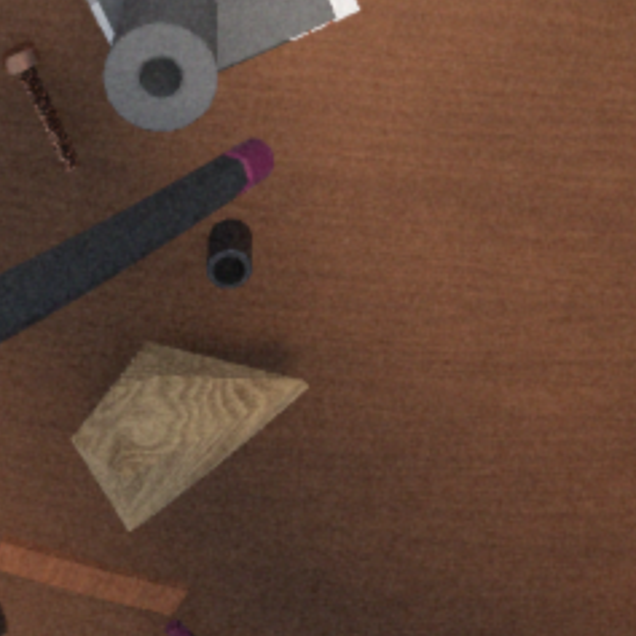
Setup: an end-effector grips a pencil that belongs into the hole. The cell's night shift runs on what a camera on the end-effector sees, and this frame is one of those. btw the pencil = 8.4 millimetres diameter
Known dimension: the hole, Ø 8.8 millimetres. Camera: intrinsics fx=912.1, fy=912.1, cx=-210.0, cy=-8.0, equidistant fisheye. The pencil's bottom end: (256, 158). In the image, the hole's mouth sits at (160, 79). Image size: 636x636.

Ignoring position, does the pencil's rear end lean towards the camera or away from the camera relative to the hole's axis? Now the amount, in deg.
10 degrees towards
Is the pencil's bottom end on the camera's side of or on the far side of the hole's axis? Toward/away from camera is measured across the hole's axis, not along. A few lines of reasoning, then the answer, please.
Leading end at (256, 158), hole at (160, 79)
Gap along the axis ≈ 12.0 mm
Pushed straight in, it lands at (255, 130)
Its miss has a component of 50.1 px away from the camera
Scale that way ≈ 4.52 px/mm
Offset = 50.1 / 4.52 = 11.1 mm
Final answer: far side
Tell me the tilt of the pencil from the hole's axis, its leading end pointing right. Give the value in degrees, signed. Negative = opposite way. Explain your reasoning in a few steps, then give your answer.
Leading end at (256, 158)
50 mm back along its center line: (119, 242)
If it were straight, that would be at (261, 317)
The difference has a component of 149.1 px left
At about 6.63 px/mm, that's 149.1 / 6.63 = 22.5 mm
Its rear end leans asin(22.5 / 50) = 27° that way, so its leading end points right
Final answer: +27
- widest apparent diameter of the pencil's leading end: 33 px
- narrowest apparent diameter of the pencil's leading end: 28 px
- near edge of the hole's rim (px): (160, 59)
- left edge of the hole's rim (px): (139, 79)
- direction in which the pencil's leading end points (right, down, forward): [0.80, -0.11, 0.59]
